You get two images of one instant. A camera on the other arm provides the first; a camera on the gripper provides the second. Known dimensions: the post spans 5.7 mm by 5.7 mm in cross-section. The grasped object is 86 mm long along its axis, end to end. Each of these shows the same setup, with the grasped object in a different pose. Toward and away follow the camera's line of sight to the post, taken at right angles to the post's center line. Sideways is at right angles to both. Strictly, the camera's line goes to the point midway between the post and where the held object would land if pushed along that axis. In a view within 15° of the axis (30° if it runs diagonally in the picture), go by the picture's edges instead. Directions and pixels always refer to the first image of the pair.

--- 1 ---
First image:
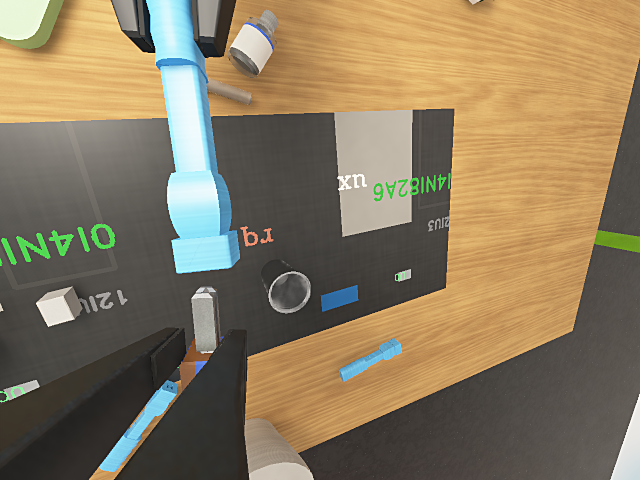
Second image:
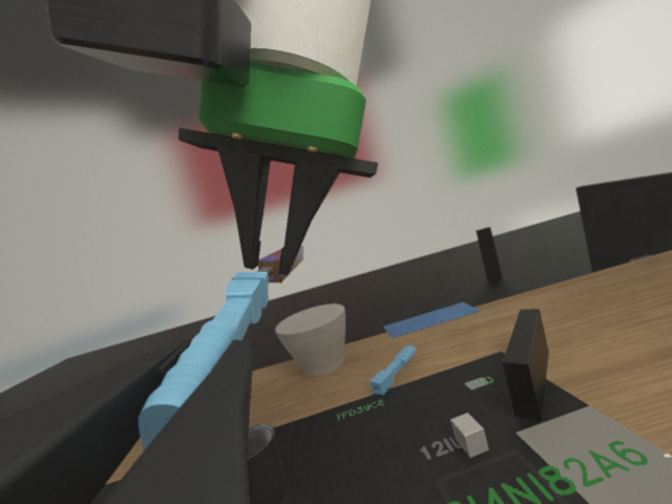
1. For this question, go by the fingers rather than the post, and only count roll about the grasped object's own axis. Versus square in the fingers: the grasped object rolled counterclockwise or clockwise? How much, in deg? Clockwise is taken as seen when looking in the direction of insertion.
0.3° clockwise
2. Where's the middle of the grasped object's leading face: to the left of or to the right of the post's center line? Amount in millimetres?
2.4 mm right
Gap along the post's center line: 6.6 mm

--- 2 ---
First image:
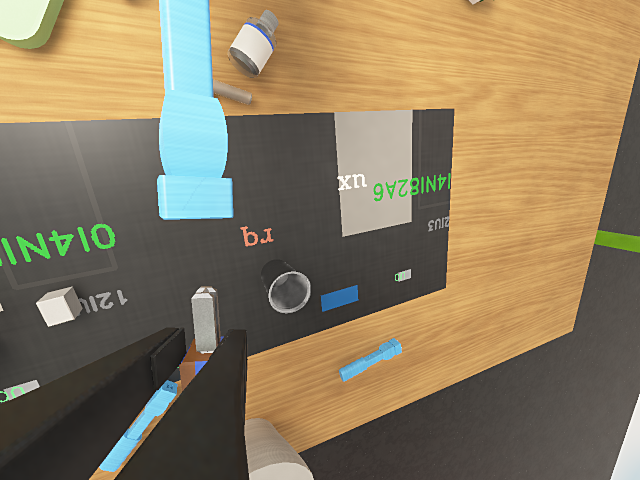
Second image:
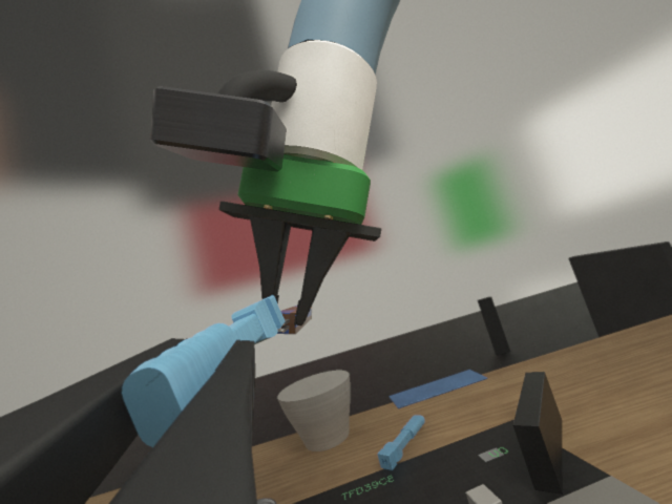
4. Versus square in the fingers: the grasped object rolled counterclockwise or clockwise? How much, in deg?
25.1° counterclockwise
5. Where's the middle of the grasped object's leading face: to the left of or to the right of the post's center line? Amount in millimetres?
0.6 mm left
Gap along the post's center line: 22.6 mm

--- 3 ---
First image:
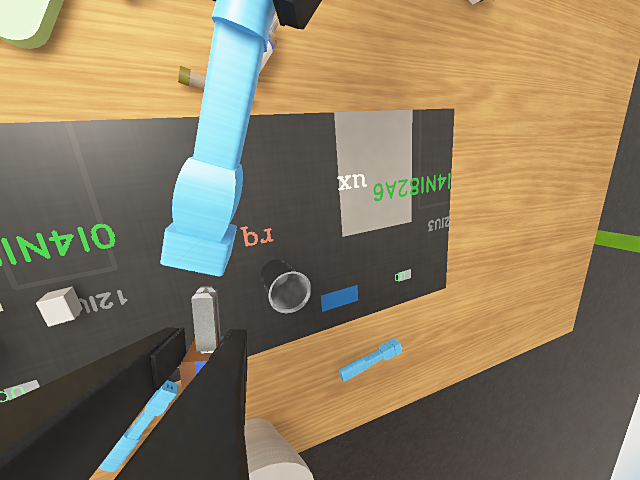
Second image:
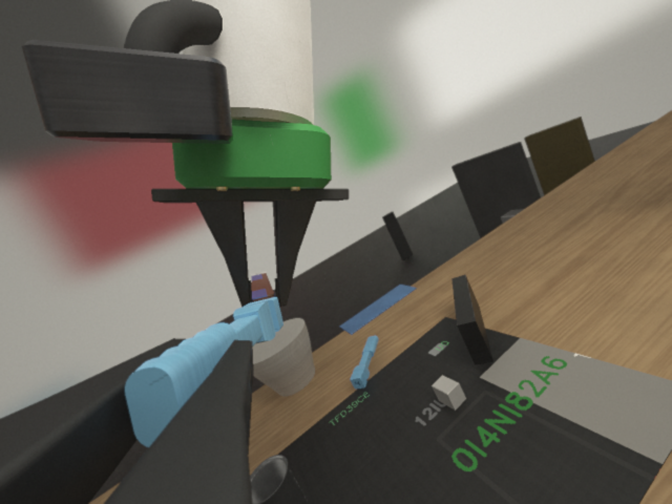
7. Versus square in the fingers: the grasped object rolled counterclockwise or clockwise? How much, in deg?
15.0° counterclockwise
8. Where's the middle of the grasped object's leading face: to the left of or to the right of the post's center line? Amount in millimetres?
0.7 mm left
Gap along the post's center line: 10.7 mm
